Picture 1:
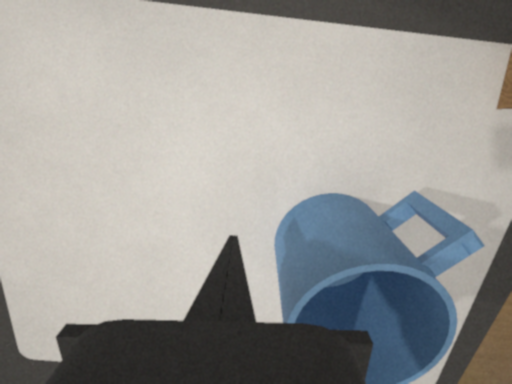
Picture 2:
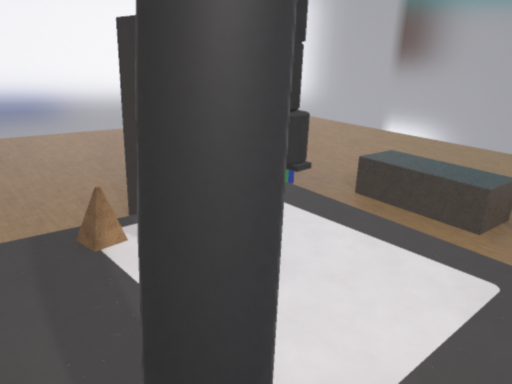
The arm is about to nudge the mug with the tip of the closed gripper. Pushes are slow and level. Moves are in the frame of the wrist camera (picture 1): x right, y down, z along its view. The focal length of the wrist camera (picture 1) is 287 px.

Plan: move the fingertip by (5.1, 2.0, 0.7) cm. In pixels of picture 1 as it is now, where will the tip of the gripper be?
(323, 275)

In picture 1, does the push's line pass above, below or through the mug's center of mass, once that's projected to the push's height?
Through it

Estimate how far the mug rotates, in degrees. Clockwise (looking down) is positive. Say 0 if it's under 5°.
0

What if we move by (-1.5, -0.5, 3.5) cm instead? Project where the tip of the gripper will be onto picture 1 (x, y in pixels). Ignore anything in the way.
(215, 227)

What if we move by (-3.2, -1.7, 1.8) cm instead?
(183, 210)

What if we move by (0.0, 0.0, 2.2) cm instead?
(236, 237)

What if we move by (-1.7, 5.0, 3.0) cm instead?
(211, 313)
